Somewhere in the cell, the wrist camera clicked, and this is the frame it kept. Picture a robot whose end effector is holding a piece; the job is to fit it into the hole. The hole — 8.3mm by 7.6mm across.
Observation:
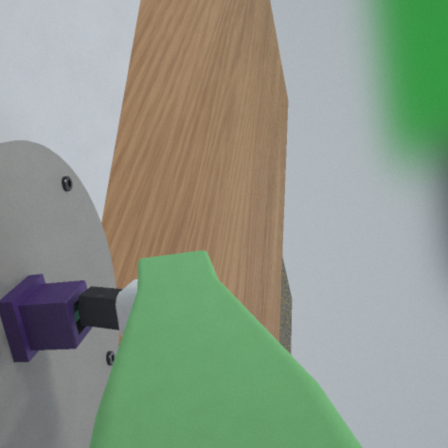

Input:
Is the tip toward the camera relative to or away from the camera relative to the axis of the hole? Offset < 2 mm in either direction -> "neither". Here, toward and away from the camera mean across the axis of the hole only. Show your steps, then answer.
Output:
Tip at (86,304), hole at (81,313)
Gap along the axis ≈ 2.1 mm
Pushed straight in, it lands at (78,304)
Its miss has a component of 2.4 px toward the camera
Scale that way ≈ 1.81 px/mm
Offset = 2.4 / 1.81 = 1.3 mm
=> neither
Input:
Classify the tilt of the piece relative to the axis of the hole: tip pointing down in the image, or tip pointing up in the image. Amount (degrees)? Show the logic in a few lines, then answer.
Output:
Tip at (86,304)
10 mm back along its center line: (121,308)
If it were straight, that would be at (124,301)
The difference has a component of 6.2 px down in the image
At about 4.23 px/mm, that's 6.2 / 4.23 = 1.5 mm
Its back end leans asin(1.5 / 10) = 9° that way, so its tip points up in the image
=> up, 9°
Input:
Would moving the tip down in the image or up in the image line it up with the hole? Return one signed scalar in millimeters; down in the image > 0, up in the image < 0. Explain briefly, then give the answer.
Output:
Tip at (86,304), hole at (81,313)
Gap along the axis ≈ 2.1 mm
Pushed straight in, it lands at (78,304)
Its miss has a component of 8.8 px up in the image
Scale that way ≈ 4.08 px/mm
Offset = 8.8 / 4.08 = 2.2 mm
=> 2.2
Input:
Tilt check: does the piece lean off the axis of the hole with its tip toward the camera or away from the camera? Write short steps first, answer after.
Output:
If it were straight, the piece would be seen about 64° from end-on
It's seen about 57° from end-on
Its back end leans 64 - 57 = 7° toward the camera, so its tip points away from the camera
=> away
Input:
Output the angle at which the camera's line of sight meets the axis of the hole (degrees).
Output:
64°
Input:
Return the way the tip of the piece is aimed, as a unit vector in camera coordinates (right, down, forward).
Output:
[-0.87, -0.02, 0.49]
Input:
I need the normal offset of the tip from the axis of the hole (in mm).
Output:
2.5 mm
